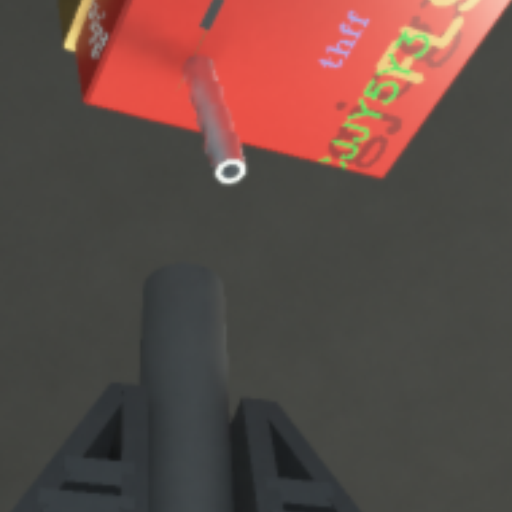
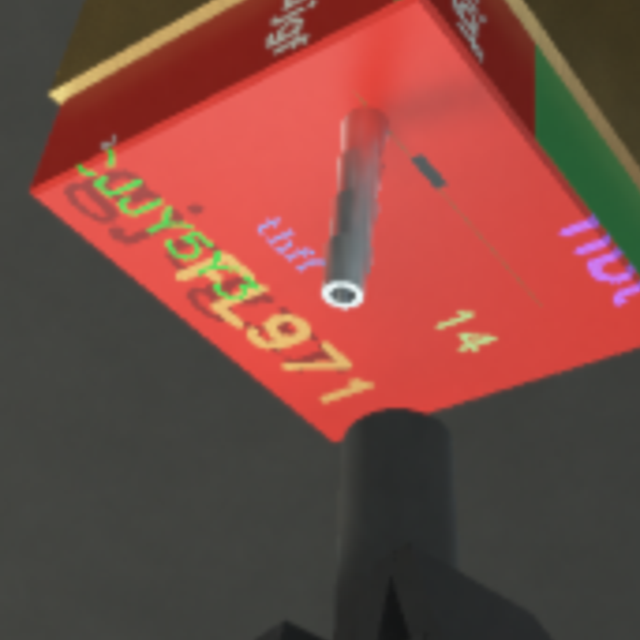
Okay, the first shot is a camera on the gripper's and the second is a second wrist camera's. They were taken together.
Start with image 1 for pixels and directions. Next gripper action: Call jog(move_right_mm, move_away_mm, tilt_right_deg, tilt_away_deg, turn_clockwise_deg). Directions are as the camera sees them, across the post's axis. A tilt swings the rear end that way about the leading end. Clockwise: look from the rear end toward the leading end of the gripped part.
jog(9.2, 4.1, 9, 2, 0)
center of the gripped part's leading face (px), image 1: (183, 288)
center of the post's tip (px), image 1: (230, 171)
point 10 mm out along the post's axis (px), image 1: (247, 223)
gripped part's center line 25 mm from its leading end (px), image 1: (183, 497)
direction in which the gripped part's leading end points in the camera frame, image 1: [0.00, -0.69, 0.73]
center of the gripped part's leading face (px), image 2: (397, 443)
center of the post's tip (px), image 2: (342, 295)
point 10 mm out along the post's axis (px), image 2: (331, 379)
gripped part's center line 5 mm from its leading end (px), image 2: (397, 491)
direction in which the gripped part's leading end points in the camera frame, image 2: [0.00, -0.69, 0.73]
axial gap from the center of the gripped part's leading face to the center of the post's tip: 21.0 mm
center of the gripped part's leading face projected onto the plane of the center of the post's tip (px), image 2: (415, 248)
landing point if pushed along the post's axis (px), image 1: (156, 167)

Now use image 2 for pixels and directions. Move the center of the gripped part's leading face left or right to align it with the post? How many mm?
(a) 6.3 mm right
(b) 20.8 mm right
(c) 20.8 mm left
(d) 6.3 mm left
d

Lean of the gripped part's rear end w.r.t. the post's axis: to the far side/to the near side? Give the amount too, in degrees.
near side, 9 deg

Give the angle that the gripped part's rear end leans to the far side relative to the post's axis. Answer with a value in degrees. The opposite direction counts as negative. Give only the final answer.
-9
